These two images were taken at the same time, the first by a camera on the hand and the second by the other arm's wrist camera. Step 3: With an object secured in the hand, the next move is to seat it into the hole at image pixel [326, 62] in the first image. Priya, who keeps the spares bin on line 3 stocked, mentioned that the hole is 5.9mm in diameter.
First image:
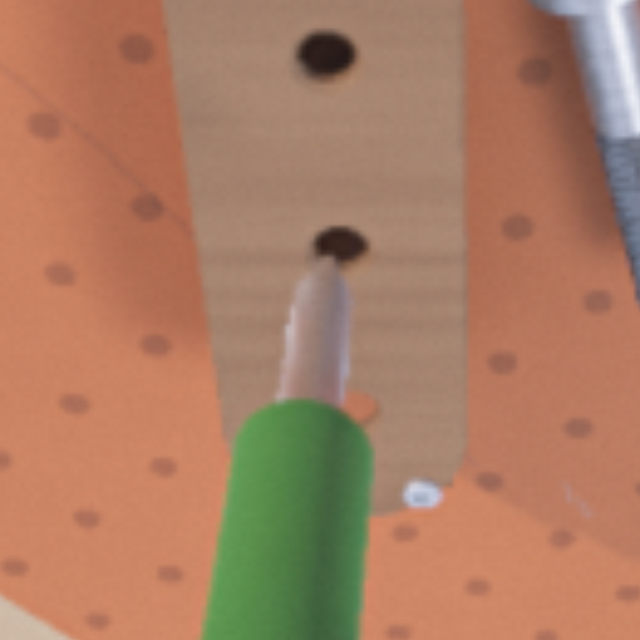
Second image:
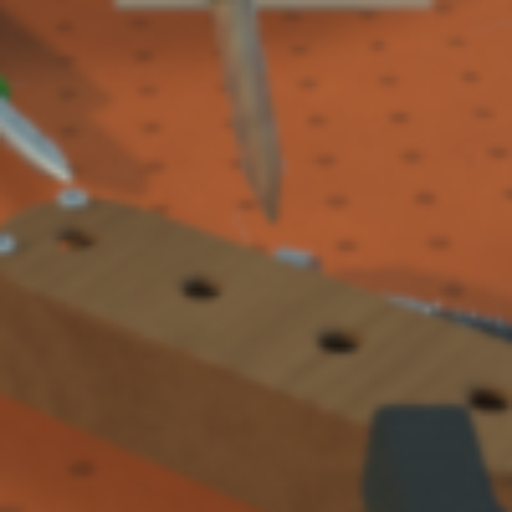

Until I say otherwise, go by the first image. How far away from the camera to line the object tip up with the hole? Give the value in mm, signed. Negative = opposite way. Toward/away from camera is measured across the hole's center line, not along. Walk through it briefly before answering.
The first image: tip at [328, 259], hole at [326, 62]
The second image: tip at [274, 225], hole at [202, 285]
Let g be the gap along the axis, d the offset away from the first image's camera, and s the offset to the right in the first image
s ≈ 1.1 mm
In the first image it looks 18.0 mm out along the axis: 0.59 g + 0.81 d = 18.0
In the second image it looks 8.2 mm out along the axis: 0.85 g - 0.35 d + 0.38 s = 8.2
Solving: g = 14.1 mm, d = 12.0 mm
Final answer: -12.0
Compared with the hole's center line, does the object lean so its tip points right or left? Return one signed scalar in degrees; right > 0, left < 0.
2
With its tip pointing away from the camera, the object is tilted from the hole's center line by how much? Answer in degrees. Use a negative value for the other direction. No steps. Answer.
13
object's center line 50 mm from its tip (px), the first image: [291, 559]
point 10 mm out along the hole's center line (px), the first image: [323, 128]
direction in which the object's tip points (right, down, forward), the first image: [0.00, -0.64, 0.77]
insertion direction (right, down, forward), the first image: [-0.01, -0.80, 0.60]
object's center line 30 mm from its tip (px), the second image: [234, 15]
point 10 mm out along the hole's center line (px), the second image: [203, 224]
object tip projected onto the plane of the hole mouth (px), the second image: [271, 312]
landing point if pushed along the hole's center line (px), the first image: [333, 165]
